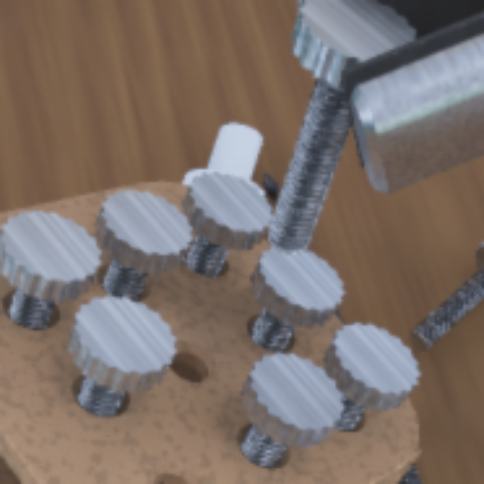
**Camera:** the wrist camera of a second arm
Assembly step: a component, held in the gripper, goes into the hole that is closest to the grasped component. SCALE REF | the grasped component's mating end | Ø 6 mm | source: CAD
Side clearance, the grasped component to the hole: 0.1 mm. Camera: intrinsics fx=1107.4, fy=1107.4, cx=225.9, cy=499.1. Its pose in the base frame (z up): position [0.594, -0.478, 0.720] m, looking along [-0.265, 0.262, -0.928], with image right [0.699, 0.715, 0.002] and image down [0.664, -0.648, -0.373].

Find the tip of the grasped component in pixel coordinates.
(287, 240)
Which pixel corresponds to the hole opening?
(191, 361)
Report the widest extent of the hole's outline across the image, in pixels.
41
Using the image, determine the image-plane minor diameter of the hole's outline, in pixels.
27
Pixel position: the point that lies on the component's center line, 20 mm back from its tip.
(328, 117)
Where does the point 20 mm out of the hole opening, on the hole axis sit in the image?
(238, 265)
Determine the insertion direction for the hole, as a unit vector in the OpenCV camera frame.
[-0.36, 0.58, 0.73]
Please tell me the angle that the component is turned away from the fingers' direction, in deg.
61.5
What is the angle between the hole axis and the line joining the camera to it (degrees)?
48.5
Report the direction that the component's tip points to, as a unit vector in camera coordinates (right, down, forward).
[-0.21, 0.58, 0.78]
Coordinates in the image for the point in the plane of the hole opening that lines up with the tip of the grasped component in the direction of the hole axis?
(223, 363)
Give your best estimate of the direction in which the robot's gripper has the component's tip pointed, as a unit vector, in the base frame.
[0.03, -0.33, -0.95]
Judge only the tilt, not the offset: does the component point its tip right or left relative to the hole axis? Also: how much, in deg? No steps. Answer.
7.4° right
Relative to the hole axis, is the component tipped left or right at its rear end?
left
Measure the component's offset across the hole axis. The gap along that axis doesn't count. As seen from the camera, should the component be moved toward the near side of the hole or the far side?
near
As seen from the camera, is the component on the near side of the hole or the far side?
far
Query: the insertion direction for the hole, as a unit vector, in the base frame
[-0.05, -0.44, -0.90]
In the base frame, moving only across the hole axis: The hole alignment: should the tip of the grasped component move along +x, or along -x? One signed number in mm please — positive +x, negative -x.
-3
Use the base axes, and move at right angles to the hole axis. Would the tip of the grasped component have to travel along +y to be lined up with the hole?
no
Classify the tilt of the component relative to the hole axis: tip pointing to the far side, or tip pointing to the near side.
far side
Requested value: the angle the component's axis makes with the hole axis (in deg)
8.7
